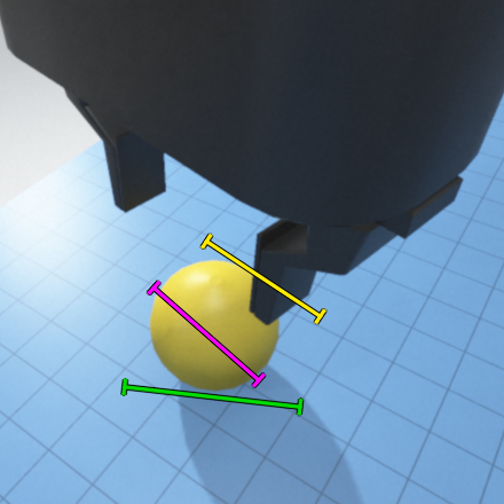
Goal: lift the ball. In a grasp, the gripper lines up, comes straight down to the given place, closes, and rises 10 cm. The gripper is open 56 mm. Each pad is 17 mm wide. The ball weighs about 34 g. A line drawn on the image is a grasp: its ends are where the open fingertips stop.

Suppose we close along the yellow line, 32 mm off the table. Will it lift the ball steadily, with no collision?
No.
